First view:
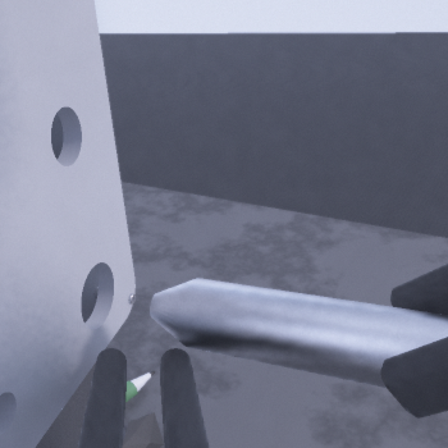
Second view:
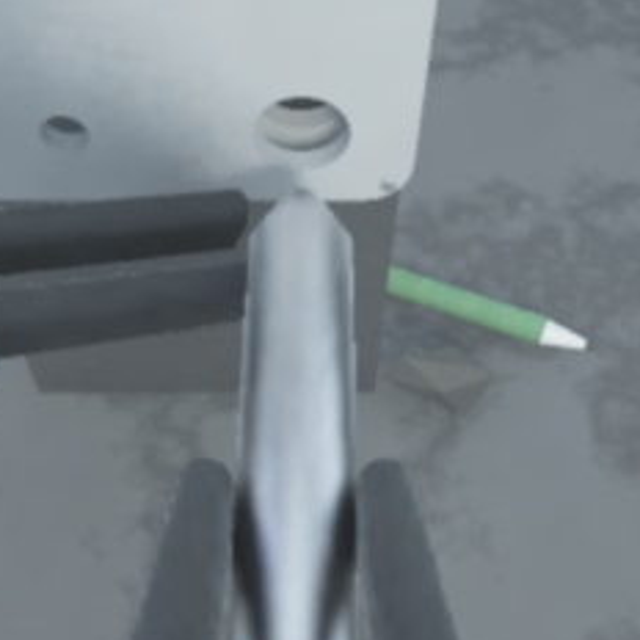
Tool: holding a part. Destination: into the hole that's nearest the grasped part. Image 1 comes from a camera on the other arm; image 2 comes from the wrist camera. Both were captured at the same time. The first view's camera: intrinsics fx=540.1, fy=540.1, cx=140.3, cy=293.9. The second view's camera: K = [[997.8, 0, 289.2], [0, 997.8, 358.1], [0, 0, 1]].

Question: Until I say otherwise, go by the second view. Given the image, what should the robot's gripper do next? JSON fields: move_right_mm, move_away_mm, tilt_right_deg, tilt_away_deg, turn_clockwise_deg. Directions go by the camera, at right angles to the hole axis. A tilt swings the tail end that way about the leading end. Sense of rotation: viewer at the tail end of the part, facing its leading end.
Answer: {"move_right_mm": 0.1, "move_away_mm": 0.0, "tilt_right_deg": 1, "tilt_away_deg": 0, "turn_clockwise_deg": 0}
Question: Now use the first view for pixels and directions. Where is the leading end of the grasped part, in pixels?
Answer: [155, 305]
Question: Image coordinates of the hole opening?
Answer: [98, 296]
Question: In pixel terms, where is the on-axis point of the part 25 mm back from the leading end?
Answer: [233, 319]
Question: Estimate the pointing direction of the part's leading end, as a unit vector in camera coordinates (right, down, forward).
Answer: [-0.90, -0.15, 0.41]
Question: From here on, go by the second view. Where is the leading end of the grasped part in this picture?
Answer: [301, 201]
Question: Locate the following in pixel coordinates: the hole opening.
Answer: [301, 134]
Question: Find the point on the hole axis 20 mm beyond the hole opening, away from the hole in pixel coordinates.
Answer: [301, 201]
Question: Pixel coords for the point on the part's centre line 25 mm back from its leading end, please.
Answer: [299, 294]
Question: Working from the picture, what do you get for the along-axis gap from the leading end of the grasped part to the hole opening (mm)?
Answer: 20
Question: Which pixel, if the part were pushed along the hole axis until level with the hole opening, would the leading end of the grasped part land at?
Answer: [301, 134]
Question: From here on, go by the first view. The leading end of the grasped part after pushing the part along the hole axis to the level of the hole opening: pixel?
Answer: [98, 296]
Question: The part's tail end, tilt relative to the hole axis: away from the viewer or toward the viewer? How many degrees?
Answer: 1.0° toward
